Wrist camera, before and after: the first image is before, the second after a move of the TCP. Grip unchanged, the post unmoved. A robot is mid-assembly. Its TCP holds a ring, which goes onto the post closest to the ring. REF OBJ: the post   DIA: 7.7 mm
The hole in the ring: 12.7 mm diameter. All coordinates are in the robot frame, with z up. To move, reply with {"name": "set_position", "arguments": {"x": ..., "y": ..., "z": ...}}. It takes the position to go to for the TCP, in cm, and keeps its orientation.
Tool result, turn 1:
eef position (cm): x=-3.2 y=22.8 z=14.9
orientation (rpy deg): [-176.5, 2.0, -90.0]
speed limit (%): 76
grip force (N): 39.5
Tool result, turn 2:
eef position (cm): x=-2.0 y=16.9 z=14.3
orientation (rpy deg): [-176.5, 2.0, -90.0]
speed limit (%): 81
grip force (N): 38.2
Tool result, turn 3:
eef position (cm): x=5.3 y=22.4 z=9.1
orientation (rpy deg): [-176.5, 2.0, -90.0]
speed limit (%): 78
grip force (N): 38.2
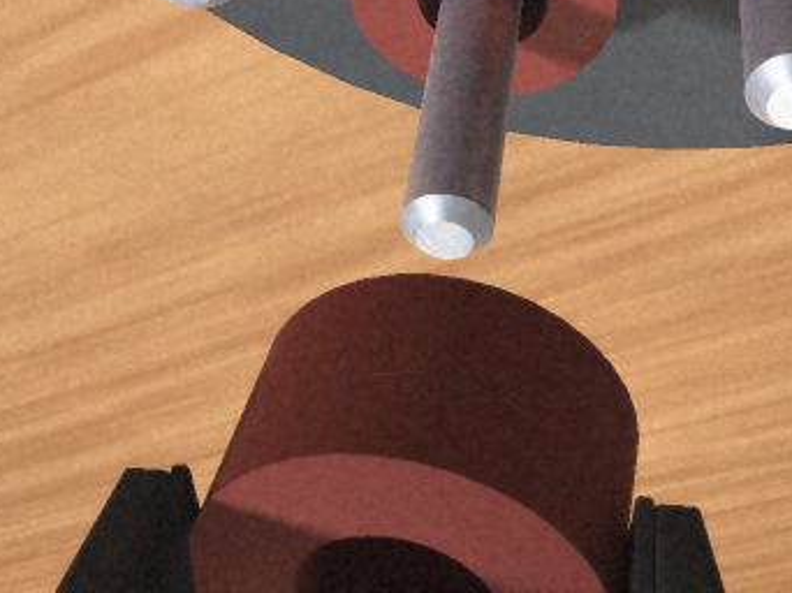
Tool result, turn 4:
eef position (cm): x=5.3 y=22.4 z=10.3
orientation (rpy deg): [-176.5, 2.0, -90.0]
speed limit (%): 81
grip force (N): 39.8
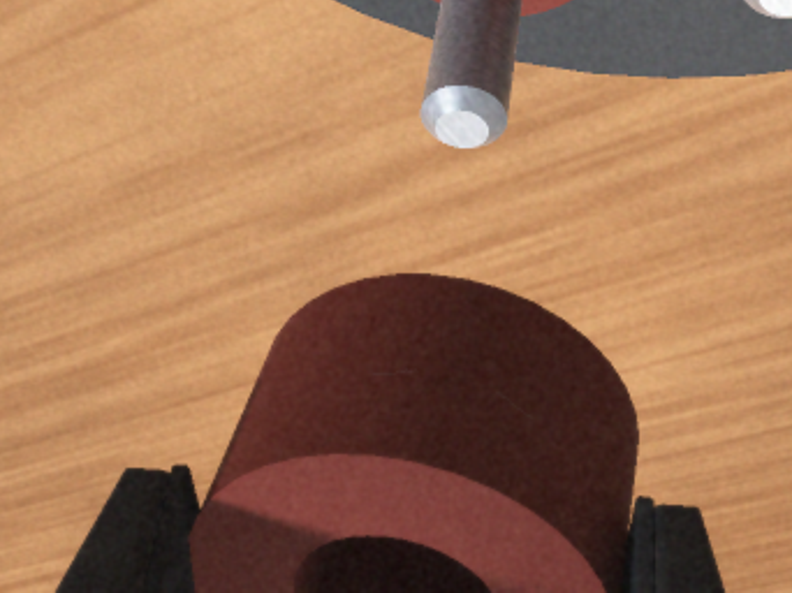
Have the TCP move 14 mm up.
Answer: {"name": "set_position", "arguments": {"x": 5.3, "y": 22.4, "z": 11.7}}
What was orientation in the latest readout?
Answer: [-176.5, 2.0, -90.0]
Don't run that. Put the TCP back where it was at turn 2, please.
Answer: {"name": "set_position", "arguments": {"x": -2.0, "y": 16.9, "z": 14.3}}
